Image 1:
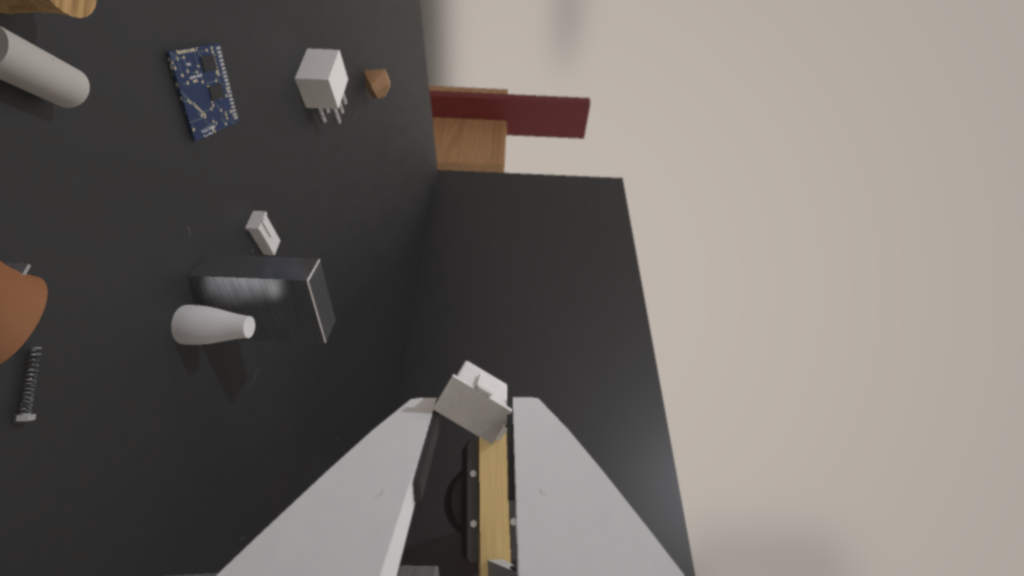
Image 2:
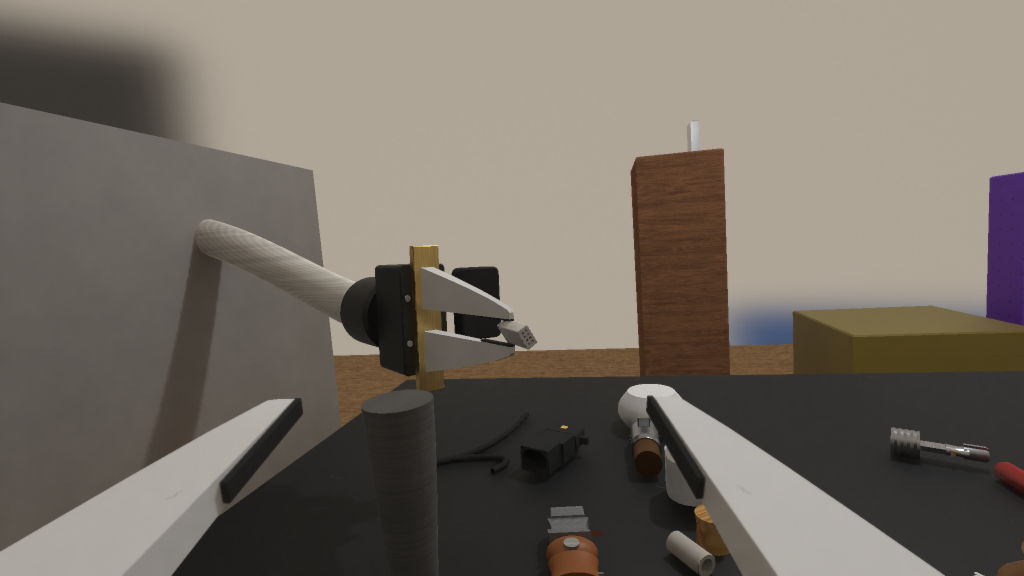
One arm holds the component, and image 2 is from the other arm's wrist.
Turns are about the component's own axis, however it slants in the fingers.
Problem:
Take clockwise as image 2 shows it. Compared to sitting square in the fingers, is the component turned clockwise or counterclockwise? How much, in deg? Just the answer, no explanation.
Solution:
counterclockwise, 31°

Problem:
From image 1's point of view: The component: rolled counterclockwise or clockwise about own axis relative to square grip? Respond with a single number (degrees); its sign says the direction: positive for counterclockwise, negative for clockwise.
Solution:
-31

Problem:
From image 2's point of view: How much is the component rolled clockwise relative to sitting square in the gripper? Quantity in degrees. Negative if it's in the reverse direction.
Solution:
-31

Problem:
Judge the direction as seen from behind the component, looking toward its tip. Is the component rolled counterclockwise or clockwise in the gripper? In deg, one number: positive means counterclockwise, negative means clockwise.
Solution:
-31
